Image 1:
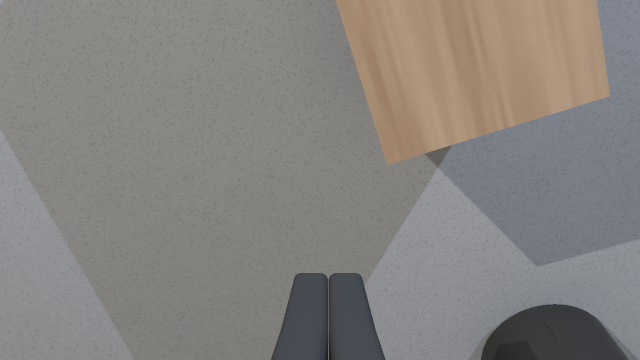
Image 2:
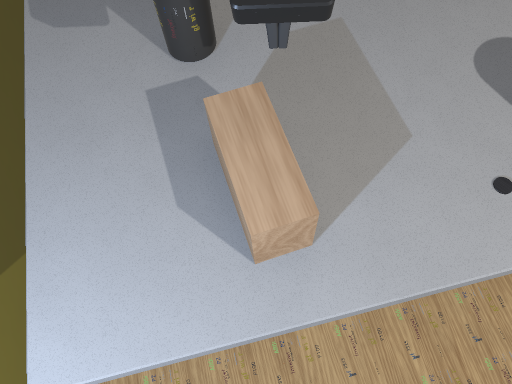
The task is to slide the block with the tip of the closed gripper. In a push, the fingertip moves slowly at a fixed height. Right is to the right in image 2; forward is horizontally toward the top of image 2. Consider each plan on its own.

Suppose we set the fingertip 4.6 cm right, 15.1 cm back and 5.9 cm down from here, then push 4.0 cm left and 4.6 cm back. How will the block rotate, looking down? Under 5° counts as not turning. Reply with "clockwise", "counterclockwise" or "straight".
clockwise

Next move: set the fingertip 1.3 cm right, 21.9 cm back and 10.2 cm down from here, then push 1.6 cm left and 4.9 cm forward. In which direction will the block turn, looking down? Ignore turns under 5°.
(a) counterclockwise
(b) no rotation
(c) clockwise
b

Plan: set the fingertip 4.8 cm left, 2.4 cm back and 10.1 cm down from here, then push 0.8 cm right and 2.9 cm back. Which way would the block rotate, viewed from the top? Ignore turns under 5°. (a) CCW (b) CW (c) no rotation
c

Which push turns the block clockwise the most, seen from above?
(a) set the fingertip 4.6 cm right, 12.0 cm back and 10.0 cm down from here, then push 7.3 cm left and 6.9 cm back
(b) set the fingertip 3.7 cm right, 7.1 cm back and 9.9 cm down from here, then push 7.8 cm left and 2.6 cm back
(a)

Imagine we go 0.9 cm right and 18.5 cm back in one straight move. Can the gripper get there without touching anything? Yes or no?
Yes
